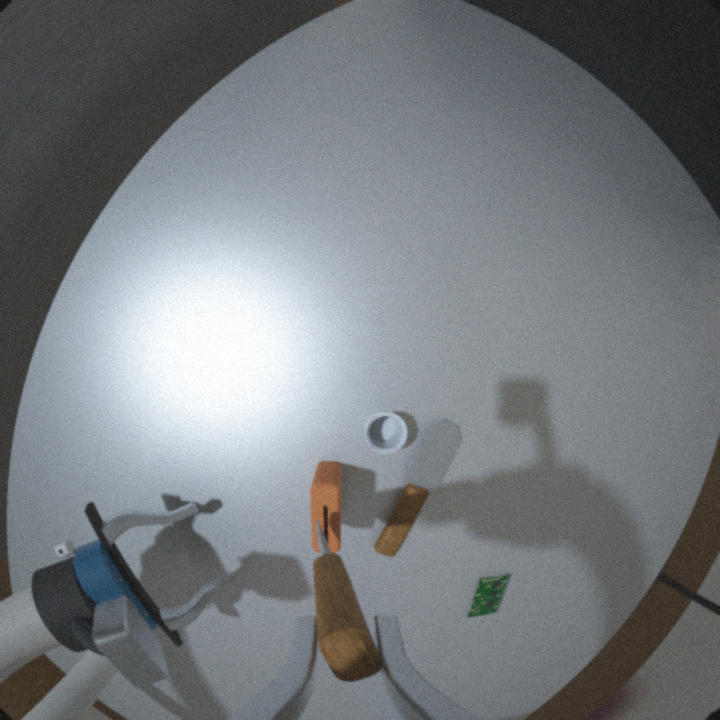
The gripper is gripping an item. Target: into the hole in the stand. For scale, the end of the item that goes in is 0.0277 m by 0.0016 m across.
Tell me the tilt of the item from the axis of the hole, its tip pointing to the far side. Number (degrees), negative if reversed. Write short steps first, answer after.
Tip at (324,537)
50 mm back along its center line: (330,568)
If it were straight, that would be at (319,590)
The difference has a component of 20.8 px to the near side
At about 1.67 px/mm, that's 20.8 / 1.67 = 12.5 mm
Its back end leans asin(12.5 / 50) = 14° that way, so its tip points to the far side
Answer: 14
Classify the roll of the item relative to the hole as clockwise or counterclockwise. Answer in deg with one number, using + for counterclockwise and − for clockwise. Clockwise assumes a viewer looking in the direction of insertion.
19
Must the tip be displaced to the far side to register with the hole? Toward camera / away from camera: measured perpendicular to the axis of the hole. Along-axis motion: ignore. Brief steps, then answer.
Tip at (324,537), hole at (325,526)
Gap along the axis ≈ 9.7 mm
Pushed straight in, it lands at (325,530)
Its miss has a component of 3.9 px to the far side
Scale that way ≈ 1.38 px/mm
Offset = 3.9 / 1.38 = 2.8 mm
Answer: No
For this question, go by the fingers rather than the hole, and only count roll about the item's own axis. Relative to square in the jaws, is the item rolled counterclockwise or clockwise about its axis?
Counterclockwise
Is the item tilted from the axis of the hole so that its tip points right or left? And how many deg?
Left, 5°
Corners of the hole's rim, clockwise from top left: (322,505), (327,505), (328,545), (324,545)
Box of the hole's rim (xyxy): [322, 505, 328, 545]
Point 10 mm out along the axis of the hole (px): (324,533)
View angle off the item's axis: 17°
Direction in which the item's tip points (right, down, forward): [-0.16, 0.28, 0.95]
